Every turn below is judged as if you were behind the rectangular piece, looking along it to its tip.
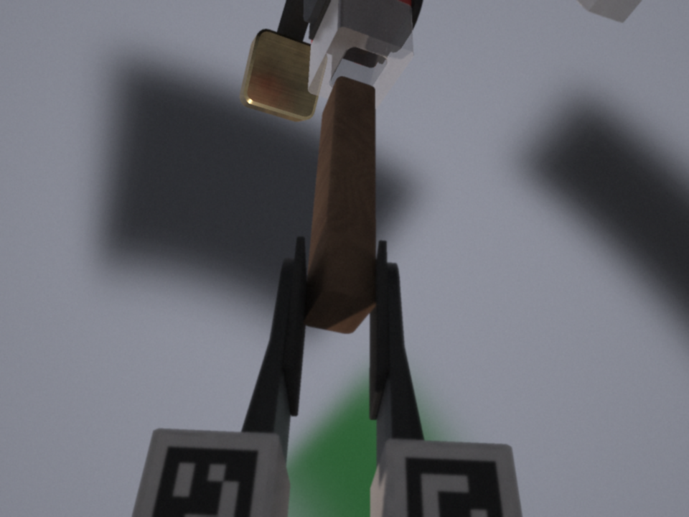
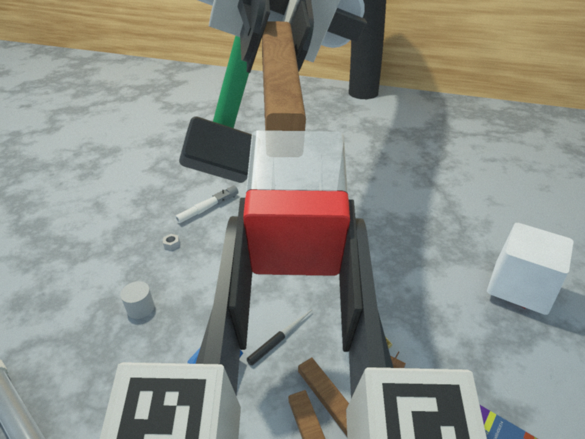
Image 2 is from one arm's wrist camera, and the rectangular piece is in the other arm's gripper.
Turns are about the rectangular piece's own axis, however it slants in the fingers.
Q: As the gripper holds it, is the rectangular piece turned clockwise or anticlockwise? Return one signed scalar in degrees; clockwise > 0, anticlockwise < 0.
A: 18
